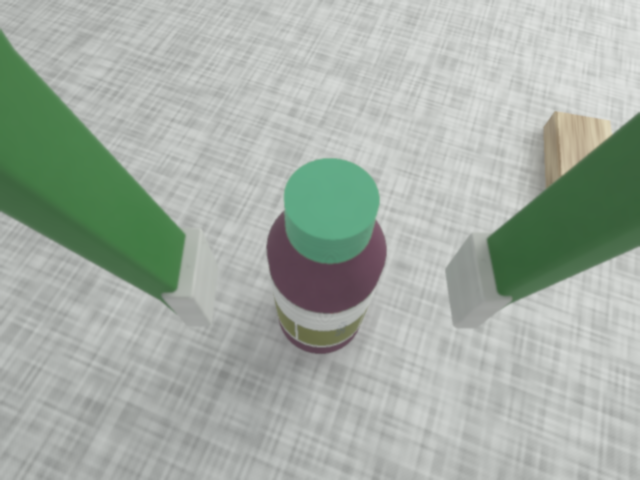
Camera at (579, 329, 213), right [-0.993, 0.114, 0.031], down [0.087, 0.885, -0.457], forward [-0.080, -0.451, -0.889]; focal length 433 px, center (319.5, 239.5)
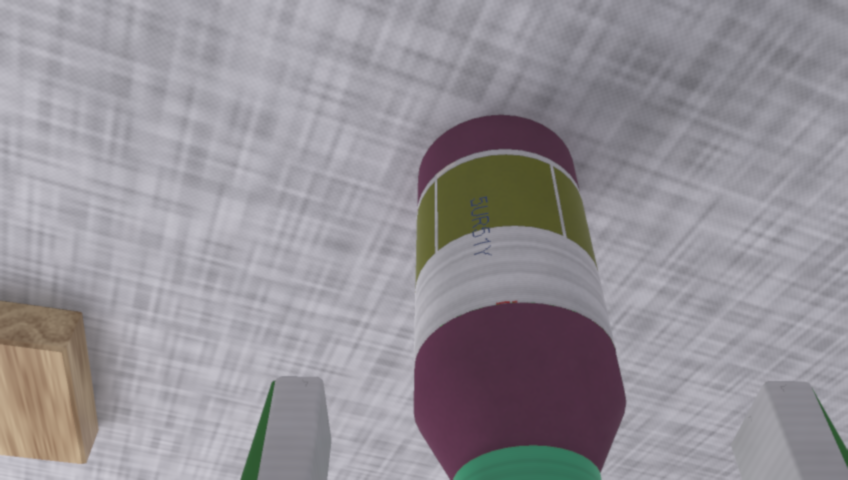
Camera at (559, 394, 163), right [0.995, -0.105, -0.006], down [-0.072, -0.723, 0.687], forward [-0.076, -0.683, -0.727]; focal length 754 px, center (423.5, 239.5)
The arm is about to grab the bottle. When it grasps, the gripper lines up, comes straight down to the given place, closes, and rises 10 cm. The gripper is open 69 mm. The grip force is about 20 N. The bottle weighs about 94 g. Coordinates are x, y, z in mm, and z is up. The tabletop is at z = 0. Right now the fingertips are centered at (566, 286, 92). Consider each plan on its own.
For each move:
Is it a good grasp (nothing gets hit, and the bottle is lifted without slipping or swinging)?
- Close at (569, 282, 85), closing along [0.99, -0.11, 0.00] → No
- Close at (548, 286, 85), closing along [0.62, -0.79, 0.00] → No
